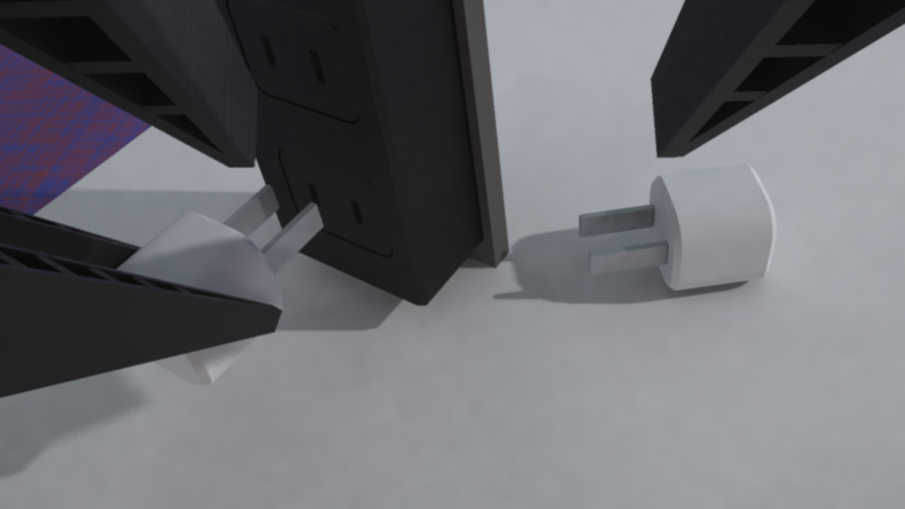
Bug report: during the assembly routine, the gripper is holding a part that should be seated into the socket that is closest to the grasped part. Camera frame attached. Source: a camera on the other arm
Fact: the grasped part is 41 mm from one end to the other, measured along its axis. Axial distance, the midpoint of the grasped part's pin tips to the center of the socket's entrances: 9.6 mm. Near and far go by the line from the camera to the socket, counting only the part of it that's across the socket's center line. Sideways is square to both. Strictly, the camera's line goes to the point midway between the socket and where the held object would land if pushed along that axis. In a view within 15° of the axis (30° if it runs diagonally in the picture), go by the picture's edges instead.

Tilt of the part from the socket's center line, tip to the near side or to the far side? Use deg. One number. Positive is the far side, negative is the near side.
-0.4
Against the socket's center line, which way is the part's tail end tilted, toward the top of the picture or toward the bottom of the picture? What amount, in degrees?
0.5° down
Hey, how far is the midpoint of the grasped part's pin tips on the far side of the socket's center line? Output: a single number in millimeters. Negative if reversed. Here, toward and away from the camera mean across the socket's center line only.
-4.8
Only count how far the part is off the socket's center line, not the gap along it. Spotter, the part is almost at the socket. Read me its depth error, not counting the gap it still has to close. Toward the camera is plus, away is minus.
+4.8 mm
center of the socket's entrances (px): (335, 203)
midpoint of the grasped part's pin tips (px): (296, 204)
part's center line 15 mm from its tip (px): (247, 249)
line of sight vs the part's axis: 63.3°
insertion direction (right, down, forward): [0.56, -0.64, 0.53]
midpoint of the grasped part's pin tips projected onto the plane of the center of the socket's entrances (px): (325, 177)
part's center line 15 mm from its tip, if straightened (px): (246, 249)
